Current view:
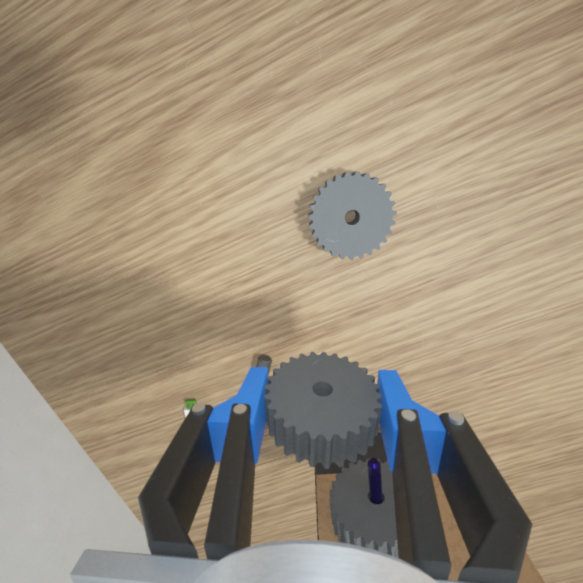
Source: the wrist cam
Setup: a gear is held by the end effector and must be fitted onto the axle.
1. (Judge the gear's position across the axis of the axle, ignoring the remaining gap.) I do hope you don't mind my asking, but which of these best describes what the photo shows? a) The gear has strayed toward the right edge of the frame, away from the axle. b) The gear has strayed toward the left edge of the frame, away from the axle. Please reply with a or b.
b
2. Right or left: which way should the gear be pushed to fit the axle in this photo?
It should be pushed to the right.
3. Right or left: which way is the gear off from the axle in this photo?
It's off to the left.
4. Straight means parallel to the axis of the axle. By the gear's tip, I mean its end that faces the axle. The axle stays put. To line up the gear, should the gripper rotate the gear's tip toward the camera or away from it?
Rotate the tip 9.6° toward the camera.
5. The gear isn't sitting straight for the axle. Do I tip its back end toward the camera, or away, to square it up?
Away
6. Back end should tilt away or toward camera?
away
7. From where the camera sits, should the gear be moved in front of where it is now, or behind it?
behind
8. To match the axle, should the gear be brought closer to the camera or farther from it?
Farther
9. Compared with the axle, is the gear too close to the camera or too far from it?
Too close
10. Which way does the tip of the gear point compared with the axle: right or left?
Left
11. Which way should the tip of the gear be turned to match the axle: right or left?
Right
